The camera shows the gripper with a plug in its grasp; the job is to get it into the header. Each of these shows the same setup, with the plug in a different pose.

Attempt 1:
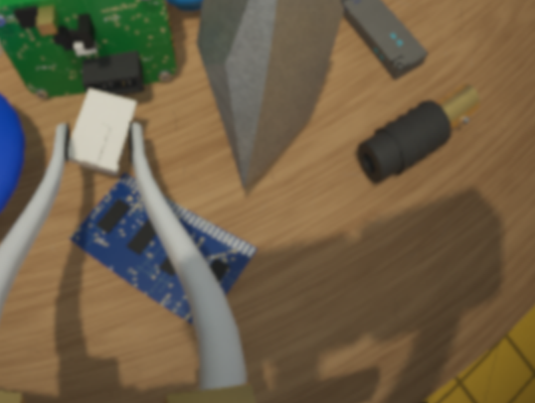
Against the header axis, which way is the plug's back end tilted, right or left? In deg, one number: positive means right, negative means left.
-18
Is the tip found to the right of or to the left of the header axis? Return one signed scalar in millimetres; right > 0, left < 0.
-0.4
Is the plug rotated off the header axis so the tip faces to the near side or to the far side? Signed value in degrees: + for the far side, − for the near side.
-12

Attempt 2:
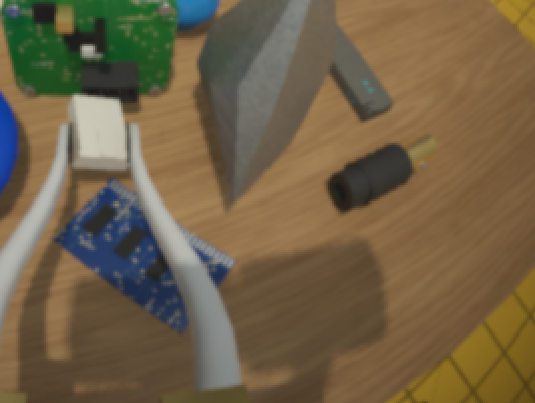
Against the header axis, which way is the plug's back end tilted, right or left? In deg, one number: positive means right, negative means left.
8
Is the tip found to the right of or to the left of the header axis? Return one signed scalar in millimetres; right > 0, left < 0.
-6.6
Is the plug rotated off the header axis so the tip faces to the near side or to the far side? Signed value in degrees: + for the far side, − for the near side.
2

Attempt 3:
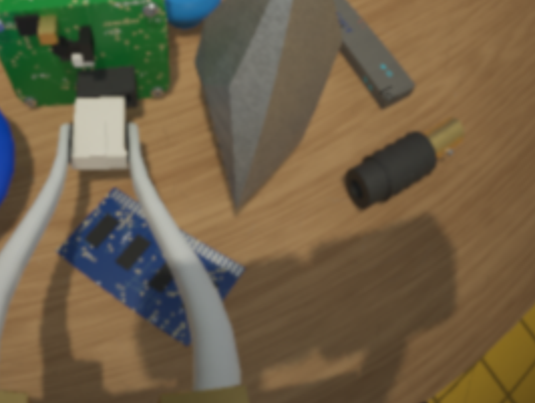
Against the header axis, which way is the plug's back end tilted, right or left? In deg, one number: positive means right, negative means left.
-2
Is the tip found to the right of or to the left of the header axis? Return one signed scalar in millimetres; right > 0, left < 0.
-2.6
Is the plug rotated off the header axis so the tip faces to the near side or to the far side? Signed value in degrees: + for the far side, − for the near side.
6

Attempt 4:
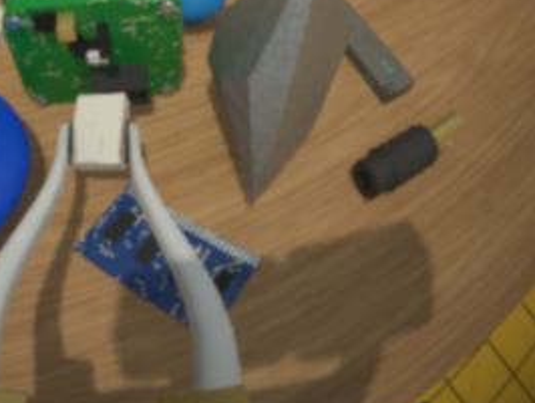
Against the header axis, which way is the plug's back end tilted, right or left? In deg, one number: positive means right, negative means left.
-8
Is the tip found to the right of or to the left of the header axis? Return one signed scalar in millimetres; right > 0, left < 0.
-6.5
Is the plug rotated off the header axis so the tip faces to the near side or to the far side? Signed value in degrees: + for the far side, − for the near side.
-8

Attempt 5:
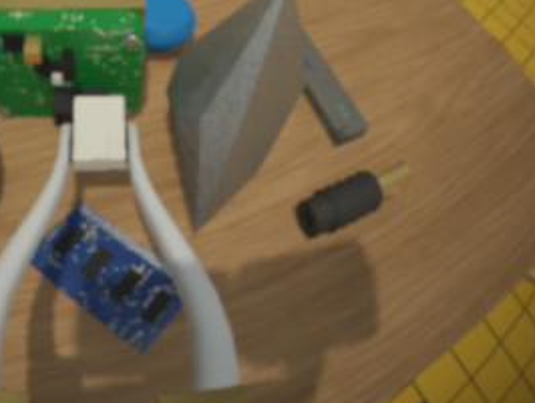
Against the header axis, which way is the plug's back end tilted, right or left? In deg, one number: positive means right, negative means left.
0
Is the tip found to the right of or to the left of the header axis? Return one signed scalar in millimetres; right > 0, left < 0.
7.1
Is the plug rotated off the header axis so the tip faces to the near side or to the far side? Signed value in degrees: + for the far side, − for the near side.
0

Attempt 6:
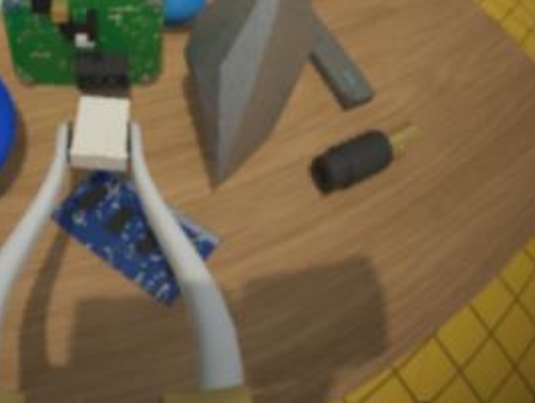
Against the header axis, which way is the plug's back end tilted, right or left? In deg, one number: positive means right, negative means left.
-5
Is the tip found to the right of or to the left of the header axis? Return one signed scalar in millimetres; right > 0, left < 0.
0.8
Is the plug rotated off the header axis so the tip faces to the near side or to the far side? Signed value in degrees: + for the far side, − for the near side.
5

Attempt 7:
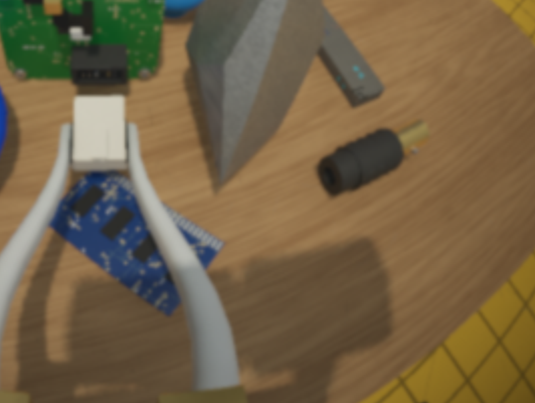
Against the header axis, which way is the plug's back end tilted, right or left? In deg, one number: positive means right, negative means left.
0
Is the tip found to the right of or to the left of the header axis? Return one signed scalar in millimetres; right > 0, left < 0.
0.0
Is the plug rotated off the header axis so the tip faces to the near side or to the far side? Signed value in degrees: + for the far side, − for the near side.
0

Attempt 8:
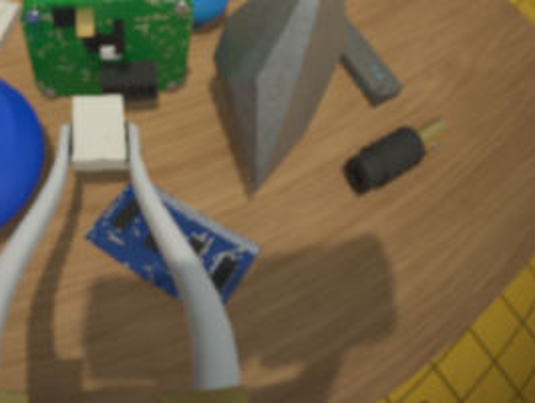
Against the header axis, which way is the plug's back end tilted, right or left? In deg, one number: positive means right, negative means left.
0
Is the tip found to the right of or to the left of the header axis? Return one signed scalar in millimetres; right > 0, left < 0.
-13.0
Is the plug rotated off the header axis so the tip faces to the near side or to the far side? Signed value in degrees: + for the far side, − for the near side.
0
